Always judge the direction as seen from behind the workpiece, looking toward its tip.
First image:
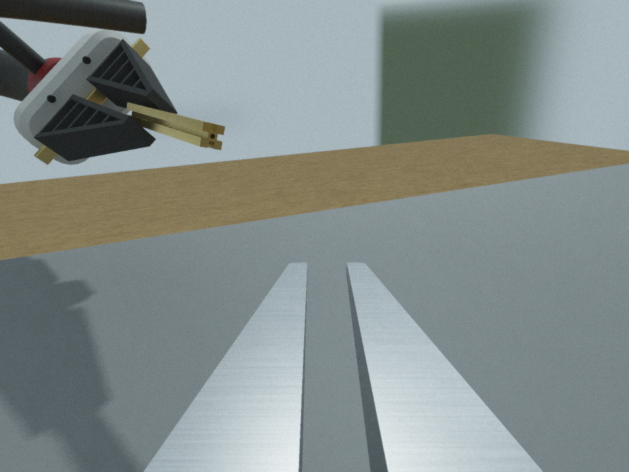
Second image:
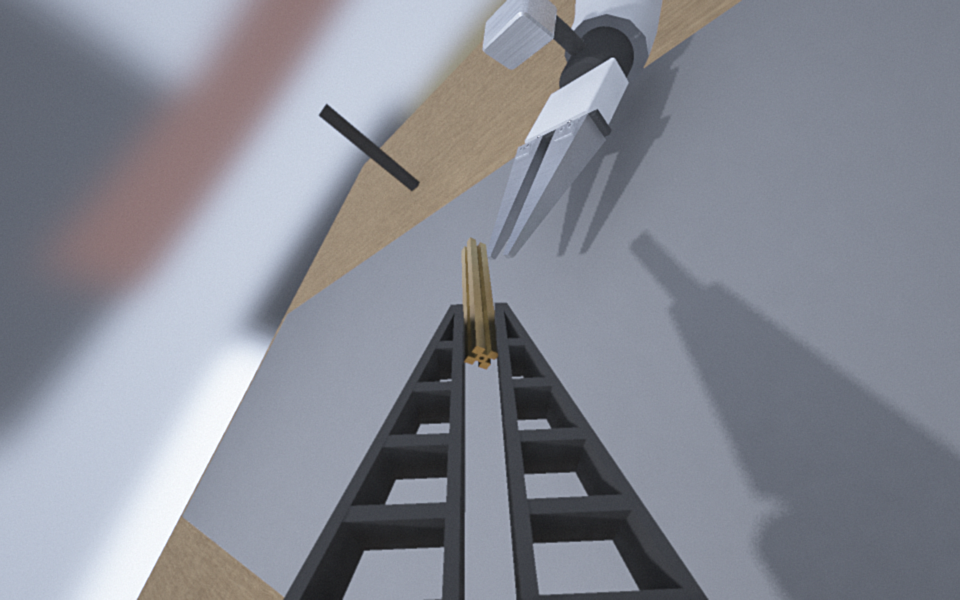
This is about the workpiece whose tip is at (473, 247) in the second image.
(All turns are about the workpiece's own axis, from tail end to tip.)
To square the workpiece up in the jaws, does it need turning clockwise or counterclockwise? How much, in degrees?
31° counterclockwise
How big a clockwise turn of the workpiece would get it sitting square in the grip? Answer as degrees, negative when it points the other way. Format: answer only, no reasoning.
-31
